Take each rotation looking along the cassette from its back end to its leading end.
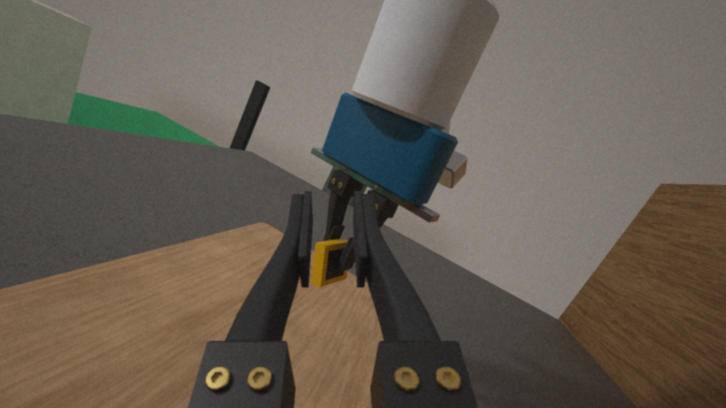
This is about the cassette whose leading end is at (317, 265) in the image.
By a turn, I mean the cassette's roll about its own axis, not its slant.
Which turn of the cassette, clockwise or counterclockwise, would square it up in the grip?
Counterclockwise
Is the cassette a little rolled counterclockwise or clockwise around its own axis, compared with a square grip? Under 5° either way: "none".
Clockwise
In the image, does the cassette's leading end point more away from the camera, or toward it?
Toward
